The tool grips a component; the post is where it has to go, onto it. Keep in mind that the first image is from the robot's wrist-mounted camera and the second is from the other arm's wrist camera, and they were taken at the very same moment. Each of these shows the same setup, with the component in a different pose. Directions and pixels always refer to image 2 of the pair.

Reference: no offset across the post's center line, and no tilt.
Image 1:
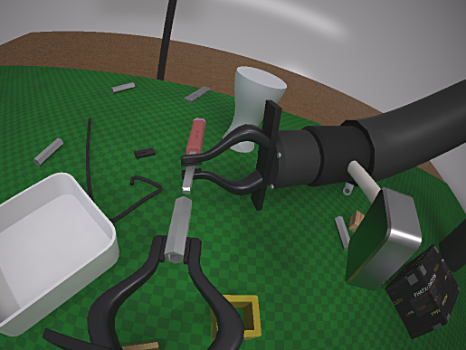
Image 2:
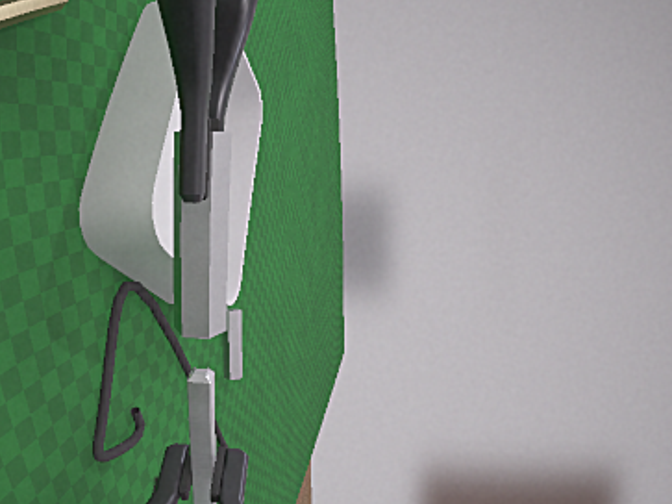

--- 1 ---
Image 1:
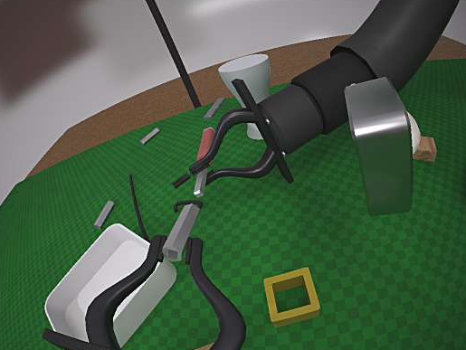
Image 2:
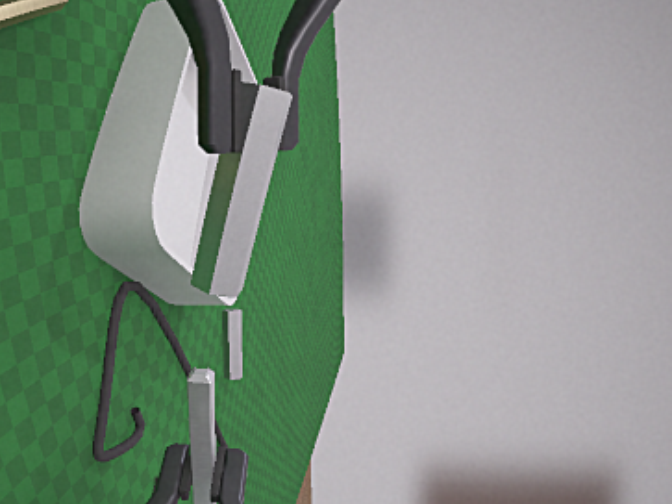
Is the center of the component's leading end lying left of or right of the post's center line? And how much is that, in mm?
Right, 4 mm

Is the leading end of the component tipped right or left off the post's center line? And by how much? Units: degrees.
Left, 11.3°

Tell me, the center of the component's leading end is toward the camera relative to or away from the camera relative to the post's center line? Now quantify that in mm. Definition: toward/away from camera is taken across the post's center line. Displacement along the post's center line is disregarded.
Toward, 1 mm

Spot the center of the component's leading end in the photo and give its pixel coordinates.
(216, 287)

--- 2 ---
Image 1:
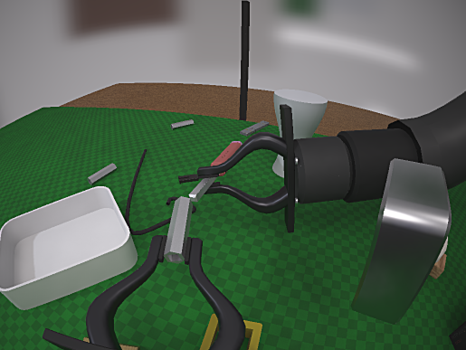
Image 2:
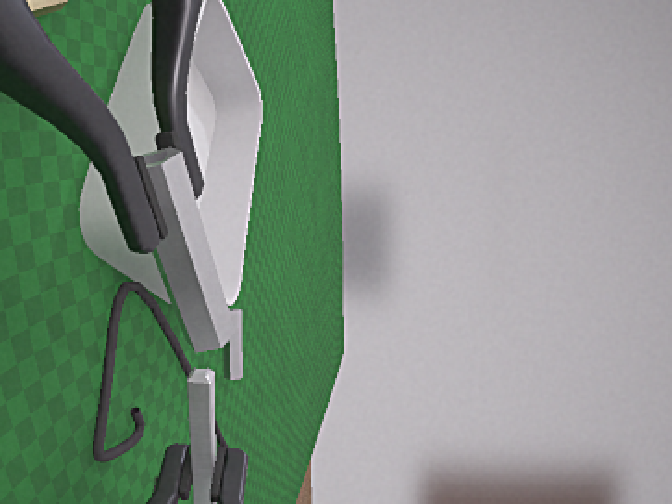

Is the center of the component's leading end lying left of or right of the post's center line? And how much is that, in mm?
Right, 3 mm

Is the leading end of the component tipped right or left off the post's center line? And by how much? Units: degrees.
Right, 15.7°

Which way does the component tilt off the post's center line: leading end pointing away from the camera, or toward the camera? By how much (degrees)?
Away, 14.2°

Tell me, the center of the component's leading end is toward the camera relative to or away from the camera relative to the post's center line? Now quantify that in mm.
Away, 1 mm

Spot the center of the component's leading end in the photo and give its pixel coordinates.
(210, 336)

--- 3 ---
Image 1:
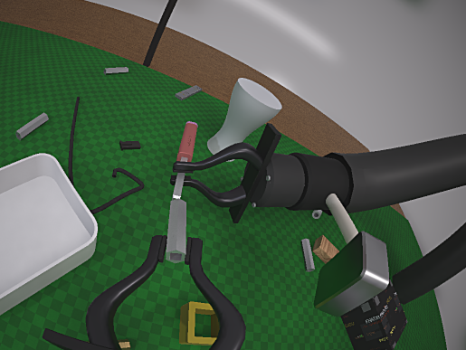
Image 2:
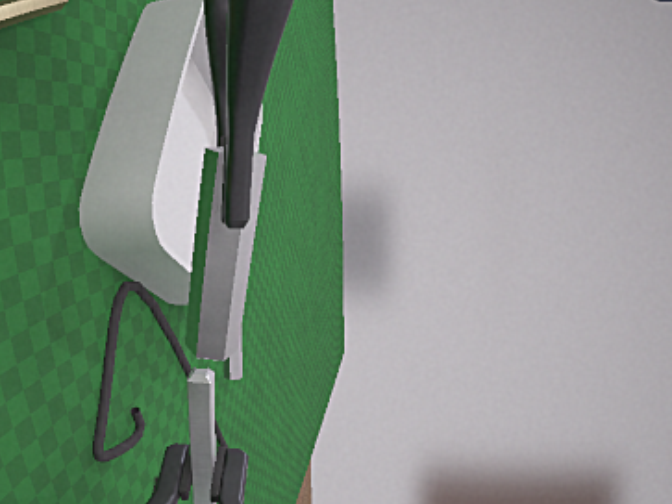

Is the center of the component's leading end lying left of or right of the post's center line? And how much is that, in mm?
Right, 3 mm

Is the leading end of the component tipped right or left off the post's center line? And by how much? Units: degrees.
Left, 5.3°

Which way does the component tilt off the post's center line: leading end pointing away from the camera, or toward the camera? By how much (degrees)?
Away, 5.1°

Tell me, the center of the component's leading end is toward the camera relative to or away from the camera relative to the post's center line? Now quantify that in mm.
Toward, 3 mm

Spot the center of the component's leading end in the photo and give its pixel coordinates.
(211, 348)

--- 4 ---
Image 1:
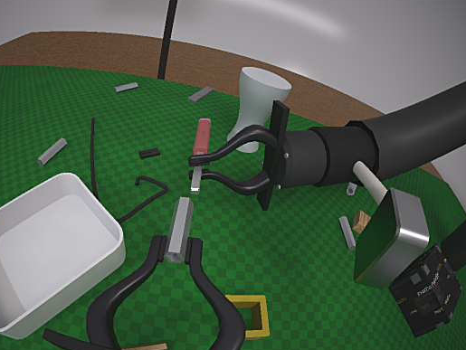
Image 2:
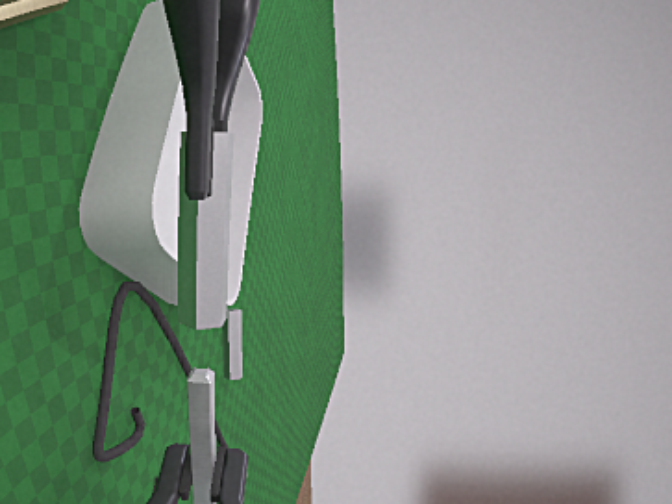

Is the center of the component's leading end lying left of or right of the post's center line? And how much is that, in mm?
Right, 1 mm

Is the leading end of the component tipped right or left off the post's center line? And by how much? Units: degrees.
Left, 0.6°

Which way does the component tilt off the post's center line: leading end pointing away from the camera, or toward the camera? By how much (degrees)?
Toward, 0.7°

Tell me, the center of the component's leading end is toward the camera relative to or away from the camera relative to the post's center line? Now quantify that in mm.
Away, 6 mm

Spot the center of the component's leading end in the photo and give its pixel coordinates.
(202, 321)
